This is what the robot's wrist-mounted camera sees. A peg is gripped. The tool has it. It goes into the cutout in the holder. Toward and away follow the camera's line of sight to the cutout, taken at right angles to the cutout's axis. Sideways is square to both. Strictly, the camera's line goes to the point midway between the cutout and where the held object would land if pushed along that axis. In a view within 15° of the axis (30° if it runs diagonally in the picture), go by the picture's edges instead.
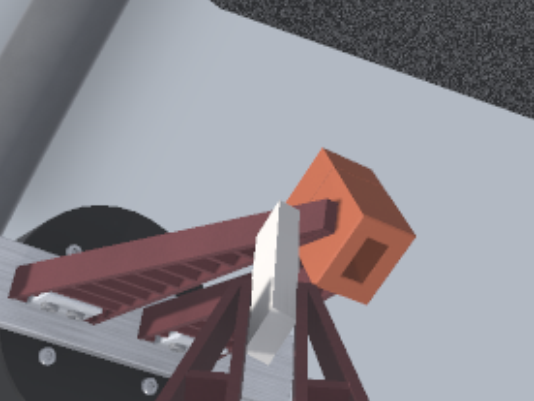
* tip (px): (278, 223)
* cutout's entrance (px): (365, 261)
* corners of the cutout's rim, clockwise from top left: (368, 238), (389, 247), (362, 284), (341, 276)
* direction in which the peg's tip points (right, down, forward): [0.05, -0.26, 0.97]
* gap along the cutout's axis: 1.9 mm
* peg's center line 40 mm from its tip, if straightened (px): (344, 366)
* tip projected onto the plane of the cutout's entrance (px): (275, 218)

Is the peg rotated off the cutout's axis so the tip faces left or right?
right

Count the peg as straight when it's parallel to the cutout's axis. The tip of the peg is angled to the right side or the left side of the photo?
It is angled to the right side.

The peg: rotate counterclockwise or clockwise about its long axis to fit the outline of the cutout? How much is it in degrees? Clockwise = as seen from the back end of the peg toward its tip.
clockwise, 1°

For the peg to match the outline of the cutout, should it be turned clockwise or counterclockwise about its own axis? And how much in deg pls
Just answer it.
clockwise, 1°

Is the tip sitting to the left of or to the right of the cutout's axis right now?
left

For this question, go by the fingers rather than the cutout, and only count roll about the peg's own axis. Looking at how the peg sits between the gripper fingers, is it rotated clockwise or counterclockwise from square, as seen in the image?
Clockwise

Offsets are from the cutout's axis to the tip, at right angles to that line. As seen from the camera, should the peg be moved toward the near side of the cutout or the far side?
far

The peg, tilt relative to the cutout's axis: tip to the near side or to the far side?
far side
